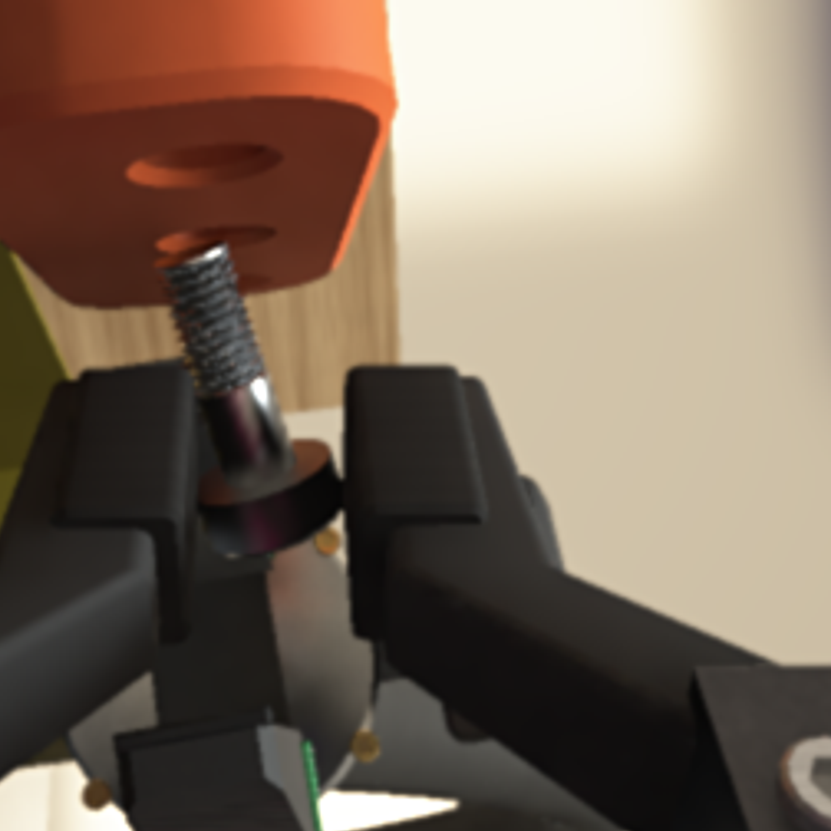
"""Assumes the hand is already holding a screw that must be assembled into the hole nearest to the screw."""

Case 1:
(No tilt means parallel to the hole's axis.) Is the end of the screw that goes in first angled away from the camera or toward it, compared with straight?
toward
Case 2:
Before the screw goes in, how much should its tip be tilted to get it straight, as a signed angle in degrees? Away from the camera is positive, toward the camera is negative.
+20°
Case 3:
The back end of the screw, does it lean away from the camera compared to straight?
Yes
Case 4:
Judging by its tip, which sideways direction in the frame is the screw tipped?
Left
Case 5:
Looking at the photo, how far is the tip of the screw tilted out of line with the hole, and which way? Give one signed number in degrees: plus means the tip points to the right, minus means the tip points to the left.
-11°
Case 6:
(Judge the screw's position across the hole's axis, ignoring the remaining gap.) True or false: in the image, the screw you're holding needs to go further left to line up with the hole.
False
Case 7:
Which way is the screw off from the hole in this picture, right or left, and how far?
Left, 2.2 mm
